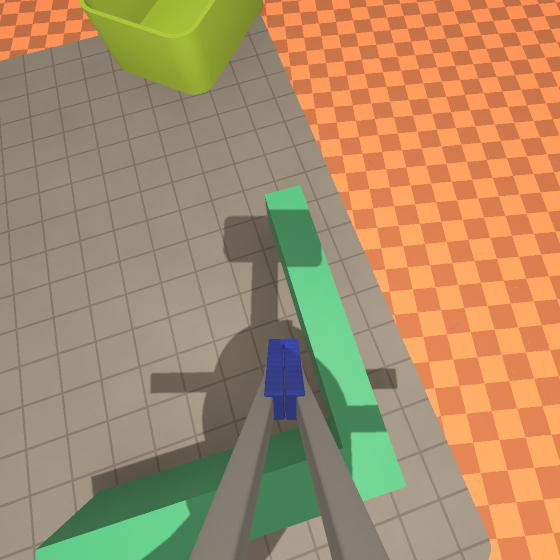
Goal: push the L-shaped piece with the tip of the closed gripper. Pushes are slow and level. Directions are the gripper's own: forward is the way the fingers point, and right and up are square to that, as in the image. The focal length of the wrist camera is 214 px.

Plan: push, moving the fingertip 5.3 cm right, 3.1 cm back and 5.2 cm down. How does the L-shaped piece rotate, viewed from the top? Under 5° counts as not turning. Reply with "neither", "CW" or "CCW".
CW
